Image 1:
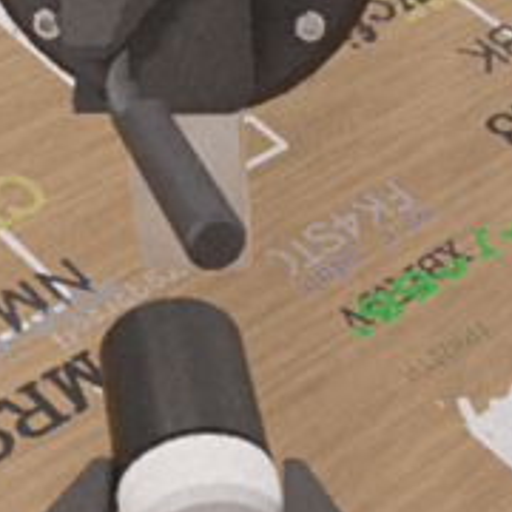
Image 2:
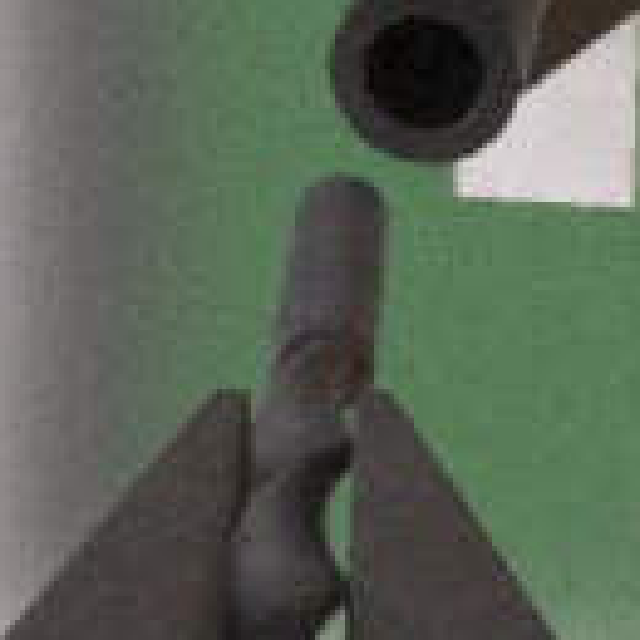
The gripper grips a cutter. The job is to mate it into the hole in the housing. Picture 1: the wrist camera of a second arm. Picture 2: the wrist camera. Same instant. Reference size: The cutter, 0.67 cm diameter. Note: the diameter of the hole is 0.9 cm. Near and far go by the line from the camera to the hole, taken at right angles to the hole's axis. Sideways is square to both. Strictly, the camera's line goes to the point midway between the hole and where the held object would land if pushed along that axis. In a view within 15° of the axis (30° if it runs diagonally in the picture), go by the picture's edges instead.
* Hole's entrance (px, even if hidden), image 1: (171, 353)
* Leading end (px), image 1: (217, 245)
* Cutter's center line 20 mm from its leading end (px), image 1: (166, 160)
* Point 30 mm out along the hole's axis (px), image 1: (136, 176)
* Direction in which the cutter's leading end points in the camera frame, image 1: [0.33, 0.64, -0.69]
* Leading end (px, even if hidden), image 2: (343, 215)
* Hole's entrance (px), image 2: (424, 75)
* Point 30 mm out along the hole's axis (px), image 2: (352, 264)
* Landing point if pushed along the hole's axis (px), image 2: (369, 152)
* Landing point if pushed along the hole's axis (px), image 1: (234, 312)

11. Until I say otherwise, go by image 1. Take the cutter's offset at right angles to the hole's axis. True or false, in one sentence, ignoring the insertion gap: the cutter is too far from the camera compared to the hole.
False, it is not too far from the camera.

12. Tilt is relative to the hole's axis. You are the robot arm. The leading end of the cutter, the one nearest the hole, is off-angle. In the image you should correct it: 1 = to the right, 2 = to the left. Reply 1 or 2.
2

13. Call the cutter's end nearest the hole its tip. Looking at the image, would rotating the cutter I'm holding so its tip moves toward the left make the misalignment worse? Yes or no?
No

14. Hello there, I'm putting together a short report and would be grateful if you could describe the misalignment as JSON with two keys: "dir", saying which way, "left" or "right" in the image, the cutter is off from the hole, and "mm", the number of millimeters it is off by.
{"dir": "right", "mm": 7}

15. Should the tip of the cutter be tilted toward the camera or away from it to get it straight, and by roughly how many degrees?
Away from the camera, 7°

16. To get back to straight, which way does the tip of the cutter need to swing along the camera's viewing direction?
Away from the camera

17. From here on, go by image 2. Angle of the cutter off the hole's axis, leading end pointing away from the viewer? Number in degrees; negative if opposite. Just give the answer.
+11

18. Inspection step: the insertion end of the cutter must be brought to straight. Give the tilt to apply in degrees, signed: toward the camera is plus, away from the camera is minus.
11°

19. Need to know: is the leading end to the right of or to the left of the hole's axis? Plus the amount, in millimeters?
Left, 2 mm

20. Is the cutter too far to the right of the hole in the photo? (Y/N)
N

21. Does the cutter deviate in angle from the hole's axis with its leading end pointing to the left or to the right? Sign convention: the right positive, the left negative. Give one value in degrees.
-4
